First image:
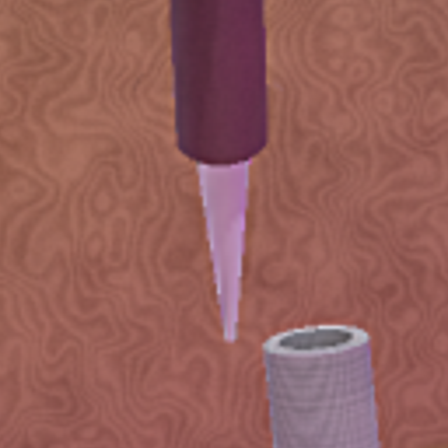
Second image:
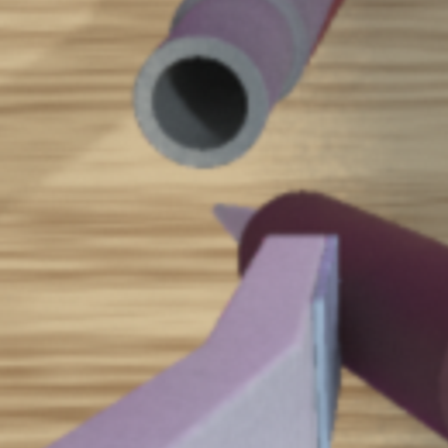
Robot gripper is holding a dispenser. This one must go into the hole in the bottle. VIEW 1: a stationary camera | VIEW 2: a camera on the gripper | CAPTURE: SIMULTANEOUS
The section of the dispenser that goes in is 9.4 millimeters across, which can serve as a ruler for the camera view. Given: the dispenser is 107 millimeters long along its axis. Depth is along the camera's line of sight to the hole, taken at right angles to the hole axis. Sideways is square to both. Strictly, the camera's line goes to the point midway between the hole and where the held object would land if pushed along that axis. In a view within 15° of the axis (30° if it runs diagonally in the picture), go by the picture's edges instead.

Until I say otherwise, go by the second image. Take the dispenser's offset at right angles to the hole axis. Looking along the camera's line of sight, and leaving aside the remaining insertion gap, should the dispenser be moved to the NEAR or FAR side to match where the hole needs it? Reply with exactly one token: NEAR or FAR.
NEAR

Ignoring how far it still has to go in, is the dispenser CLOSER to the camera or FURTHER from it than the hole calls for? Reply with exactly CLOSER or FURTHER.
FURTHER

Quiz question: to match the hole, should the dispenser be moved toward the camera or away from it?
Toward it

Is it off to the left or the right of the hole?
right

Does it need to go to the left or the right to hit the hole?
left

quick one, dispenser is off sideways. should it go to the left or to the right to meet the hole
to the left

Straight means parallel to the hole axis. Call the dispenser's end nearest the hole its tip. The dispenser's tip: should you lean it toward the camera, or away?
toward

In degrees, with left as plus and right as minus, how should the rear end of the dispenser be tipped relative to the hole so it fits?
+14.0°

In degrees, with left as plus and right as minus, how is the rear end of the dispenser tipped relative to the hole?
-14.0°
